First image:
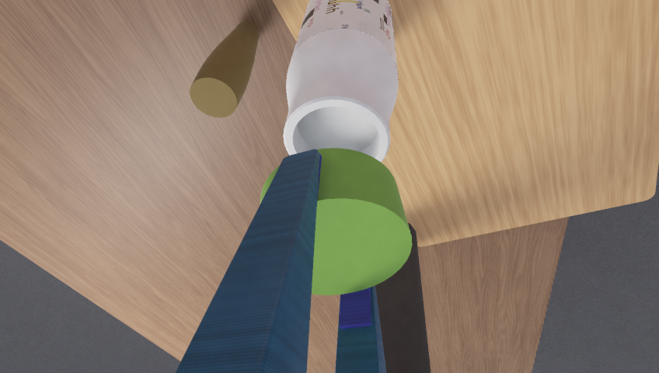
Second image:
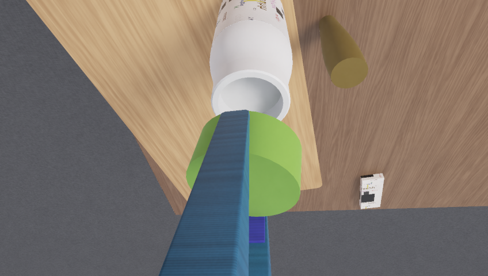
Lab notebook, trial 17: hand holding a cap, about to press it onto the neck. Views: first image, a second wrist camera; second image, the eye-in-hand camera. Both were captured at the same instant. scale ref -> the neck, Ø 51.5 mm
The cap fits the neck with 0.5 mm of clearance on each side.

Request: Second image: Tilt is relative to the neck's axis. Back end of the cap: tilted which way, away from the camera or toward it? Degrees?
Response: Away from the camera, 2°
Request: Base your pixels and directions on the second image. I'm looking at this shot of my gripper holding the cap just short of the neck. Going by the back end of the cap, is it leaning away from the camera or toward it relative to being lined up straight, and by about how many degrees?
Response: Away from the camera, 2°
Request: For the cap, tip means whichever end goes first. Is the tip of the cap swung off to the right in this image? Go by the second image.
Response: Yes.
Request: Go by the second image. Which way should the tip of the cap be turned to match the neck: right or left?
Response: Left
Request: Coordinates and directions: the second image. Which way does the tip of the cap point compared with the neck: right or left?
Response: Right
